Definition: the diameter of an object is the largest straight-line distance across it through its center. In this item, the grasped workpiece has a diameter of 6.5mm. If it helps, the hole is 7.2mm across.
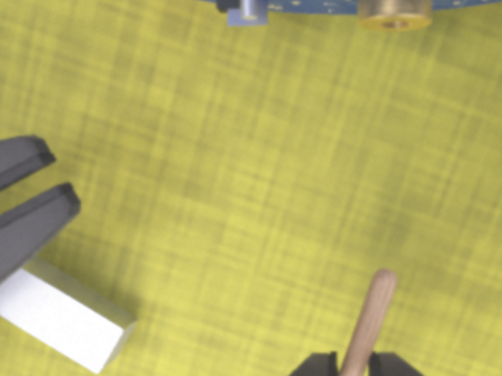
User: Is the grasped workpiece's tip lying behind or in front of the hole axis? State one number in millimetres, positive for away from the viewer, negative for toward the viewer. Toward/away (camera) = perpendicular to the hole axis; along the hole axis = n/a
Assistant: +3.8

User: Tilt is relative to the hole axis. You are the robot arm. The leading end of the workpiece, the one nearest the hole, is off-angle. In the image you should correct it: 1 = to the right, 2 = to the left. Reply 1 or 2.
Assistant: 2

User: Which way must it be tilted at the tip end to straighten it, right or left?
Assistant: left

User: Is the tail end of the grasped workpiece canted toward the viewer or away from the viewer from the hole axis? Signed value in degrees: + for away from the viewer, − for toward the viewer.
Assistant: +4
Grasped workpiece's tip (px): (388, 269)
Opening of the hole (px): (394, 24)
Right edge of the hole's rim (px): (411, 23)
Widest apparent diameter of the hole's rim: 33 px
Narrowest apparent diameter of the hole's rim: 7 px
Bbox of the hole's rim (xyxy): [378, 21, 411, 28]
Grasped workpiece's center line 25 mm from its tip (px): (356, 358)
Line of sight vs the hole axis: 79°
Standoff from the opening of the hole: 55.0 mm
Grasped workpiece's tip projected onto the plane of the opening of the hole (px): (391, 28)
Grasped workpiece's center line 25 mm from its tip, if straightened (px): (387, 365)
